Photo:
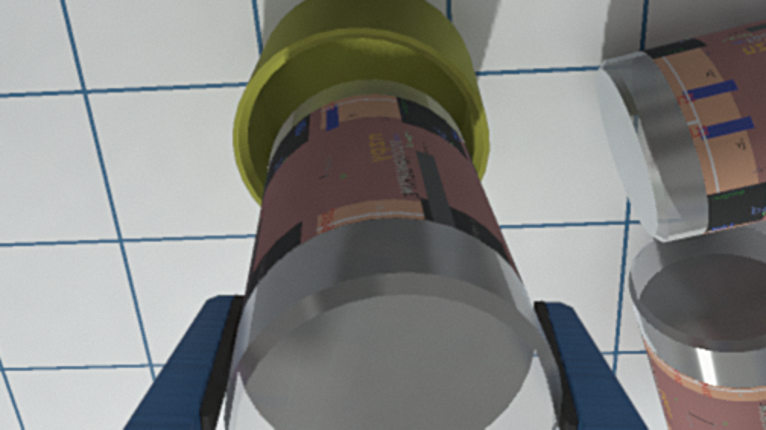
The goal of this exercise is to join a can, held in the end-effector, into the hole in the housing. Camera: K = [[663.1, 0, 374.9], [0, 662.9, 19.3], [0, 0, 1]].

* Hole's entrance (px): [360, 147]
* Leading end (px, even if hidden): [368, 168]
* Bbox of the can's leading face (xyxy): [278, 84, 457, 245]
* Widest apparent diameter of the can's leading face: 180 px
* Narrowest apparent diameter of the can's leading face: 160 px
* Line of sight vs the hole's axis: 31.8°
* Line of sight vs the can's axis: 29.1°
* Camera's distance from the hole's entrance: 17.8 cm
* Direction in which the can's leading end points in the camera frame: [-0.06, -0.28, 0.96]
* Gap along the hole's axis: 4.6 mm
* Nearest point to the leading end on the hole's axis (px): [359, 157]
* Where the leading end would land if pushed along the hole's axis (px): [369, 158]
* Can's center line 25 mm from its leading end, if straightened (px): [365, 231]
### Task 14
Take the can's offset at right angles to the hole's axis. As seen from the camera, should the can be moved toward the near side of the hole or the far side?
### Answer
near
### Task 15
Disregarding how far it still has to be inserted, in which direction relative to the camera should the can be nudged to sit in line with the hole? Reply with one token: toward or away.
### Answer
toward
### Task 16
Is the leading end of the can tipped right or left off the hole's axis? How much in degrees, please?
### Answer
4.6° left
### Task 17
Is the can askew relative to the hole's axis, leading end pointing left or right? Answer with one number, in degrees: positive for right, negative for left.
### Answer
-4.6
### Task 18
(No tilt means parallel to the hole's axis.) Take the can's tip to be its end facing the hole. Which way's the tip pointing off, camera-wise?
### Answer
Away from the camera.
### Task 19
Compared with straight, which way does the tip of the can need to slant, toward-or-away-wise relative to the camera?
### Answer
Toward the camera
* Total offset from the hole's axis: 4.0 mm
